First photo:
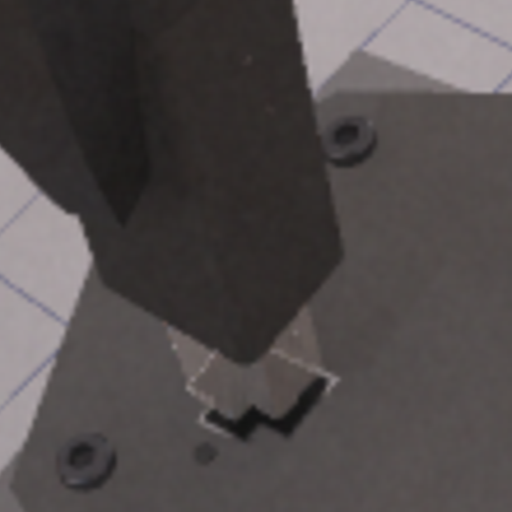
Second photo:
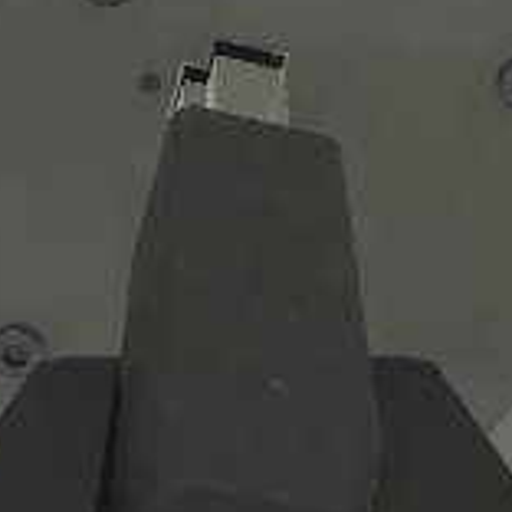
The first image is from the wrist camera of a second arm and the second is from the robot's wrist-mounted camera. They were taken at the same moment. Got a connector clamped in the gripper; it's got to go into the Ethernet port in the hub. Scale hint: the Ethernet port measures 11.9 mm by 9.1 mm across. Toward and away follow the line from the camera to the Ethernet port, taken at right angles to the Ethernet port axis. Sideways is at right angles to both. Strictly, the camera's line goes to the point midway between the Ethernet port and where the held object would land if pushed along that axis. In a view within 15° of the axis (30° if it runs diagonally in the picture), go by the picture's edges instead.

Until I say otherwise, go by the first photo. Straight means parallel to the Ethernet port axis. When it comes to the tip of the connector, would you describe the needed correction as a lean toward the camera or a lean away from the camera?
Toward
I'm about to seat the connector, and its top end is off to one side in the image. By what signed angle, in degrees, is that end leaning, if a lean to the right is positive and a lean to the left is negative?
6°
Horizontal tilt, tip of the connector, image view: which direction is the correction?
Right
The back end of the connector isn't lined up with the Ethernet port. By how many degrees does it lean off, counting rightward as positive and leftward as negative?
+6°
